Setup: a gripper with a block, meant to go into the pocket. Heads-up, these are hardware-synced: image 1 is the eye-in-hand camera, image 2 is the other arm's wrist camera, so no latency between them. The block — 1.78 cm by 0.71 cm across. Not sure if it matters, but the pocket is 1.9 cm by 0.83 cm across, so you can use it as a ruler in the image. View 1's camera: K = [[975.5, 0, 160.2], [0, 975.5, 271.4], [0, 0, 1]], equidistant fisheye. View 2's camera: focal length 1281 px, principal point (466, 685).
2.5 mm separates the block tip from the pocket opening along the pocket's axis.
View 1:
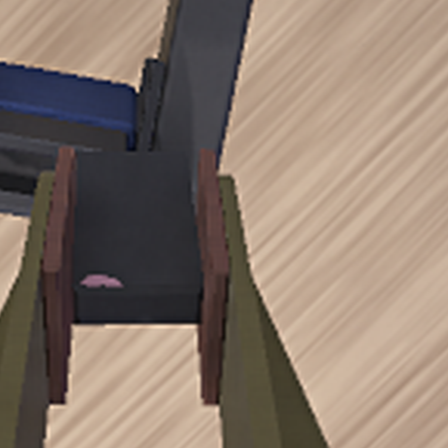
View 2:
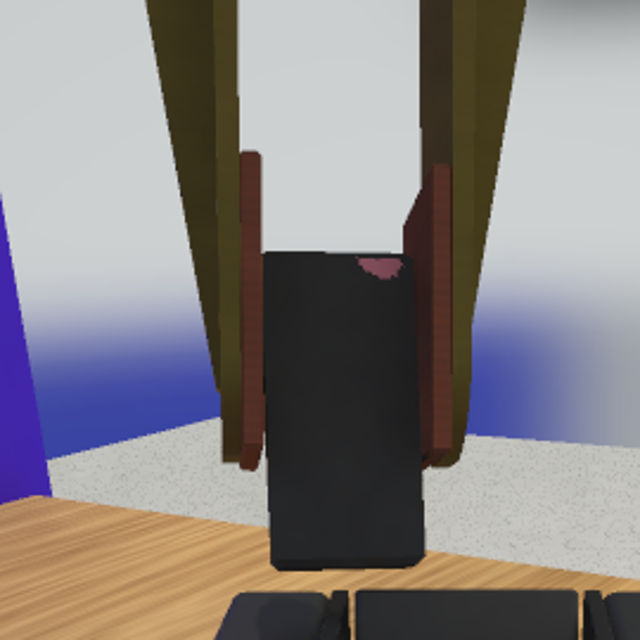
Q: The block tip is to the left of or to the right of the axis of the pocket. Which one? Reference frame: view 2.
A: left
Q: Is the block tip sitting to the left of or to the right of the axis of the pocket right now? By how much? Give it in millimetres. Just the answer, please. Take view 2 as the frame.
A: 14.5 mm left
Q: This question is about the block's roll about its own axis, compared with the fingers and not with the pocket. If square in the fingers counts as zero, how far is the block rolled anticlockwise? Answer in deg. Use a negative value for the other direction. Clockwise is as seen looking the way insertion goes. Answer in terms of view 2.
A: 0.0
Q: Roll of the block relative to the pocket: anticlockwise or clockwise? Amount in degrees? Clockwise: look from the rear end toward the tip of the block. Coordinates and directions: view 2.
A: 10.8 degrees anticlockwise
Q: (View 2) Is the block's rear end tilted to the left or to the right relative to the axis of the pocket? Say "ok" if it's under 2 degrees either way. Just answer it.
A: left
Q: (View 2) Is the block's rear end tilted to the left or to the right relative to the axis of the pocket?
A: left
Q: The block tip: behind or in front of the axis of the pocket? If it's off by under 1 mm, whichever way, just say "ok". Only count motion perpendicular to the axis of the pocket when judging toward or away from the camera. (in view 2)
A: in front
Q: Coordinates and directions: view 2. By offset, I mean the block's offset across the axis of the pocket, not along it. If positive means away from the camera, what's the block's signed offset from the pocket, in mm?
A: -7.1 mm
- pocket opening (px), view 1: (42, 182)
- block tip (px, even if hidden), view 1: (131, 166)
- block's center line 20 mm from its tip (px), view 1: (134, 237)
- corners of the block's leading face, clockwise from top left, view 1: (83, 153), (180, 152), (179, 179), (83, 180)
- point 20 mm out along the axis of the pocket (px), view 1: (30, 251)
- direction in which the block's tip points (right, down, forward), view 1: [-0.05, -0.61, 0.79]
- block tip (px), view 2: (347, 568)
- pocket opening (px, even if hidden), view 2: (466, 593)
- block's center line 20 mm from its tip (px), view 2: (340, 400)
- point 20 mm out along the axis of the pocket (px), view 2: (466, 433)
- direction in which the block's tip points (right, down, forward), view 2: [0.04, 1.00, 0.02]
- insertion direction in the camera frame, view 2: [0.00, 1.00, 0.02]
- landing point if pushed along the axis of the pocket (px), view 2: (347, 589)
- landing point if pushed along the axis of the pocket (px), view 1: (132, 158)
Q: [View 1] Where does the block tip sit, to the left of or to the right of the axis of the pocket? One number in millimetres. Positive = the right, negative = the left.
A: 14.7
